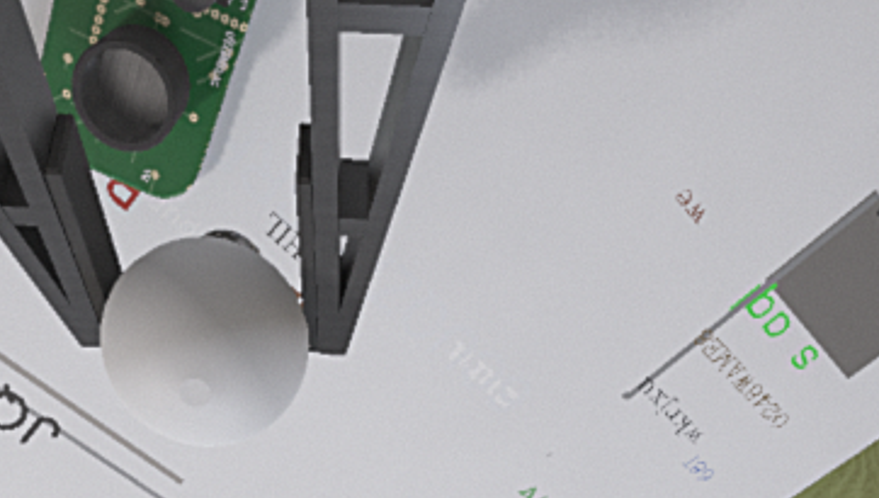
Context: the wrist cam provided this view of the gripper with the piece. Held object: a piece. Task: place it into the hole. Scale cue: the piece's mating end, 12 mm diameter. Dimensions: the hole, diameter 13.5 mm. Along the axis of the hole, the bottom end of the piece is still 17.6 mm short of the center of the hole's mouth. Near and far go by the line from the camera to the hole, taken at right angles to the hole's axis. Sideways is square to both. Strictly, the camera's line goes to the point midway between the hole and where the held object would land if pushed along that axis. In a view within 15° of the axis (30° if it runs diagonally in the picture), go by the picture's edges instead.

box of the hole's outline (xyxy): [80, 49, 167, 143]

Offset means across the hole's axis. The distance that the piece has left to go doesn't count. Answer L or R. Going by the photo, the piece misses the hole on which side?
R

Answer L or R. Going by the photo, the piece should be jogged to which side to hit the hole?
L
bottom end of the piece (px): (226, 265)
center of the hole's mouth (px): (124, 97)

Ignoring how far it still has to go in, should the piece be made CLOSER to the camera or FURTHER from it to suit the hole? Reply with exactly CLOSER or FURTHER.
CLOSER

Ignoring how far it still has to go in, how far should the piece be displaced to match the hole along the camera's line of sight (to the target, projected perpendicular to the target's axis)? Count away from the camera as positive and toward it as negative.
-6.6 mm
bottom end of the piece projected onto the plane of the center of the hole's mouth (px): (239, 227)
